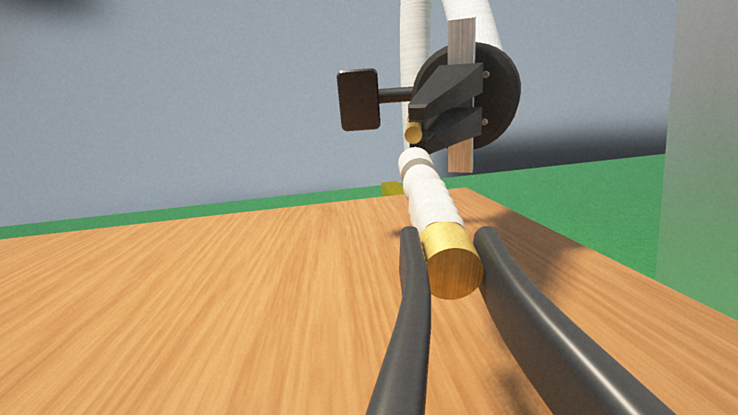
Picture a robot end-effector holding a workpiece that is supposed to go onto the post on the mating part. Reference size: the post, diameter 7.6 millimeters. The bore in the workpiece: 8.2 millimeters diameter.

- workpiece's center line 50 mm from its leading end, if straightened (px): (412, 197)
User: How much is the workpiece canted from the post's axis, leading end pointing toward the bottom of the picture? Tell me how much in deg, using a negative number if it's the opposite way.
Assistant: -6
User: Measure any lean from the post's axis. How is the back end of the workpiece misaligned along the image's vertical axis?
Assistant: Tilted down
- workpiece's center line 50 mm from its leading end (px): (431, 212)
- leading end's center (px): (414, 162)
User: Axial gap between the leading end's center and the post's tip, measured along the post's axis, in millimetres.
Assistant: Can't tell exactly when looking along the axis: about 0 to 16 mm. A look from the side would help.
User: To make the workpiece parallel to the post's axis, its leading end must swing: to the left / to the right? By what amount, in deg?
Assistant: right, 7°
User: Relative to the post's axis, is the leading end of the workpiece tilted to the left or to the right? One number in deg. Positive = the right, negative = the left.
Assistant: -7
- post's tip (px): (413, 135)
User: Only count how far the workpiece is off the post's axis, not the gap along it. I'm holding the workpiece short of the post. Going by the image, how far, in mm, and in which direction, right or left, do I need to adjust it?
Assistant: 1.0 mm, left
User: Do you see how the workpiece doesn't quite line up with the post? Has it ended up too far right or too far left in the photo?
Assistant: It's ended up too far right.
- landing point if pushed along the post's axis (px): (414, 160)
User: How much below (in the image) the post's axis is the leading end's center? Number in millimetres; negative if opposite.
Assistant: 11.2
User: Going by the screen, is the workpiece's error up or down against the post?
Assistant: The error is down on the screen.
